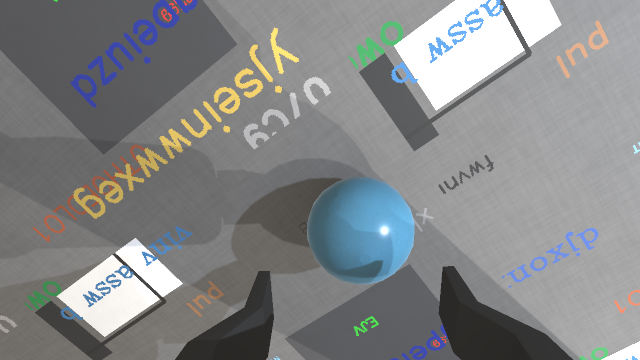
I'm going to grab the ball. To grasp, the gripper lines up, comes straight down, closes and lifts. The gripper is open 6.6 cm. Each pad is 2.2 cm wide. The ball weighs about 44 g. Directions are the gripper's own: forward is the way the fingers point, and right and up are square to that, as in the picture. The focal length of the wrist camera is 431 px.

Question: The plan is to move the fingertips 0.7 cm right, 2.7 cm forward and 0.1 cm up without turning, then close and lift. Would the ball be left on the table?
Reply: Yes
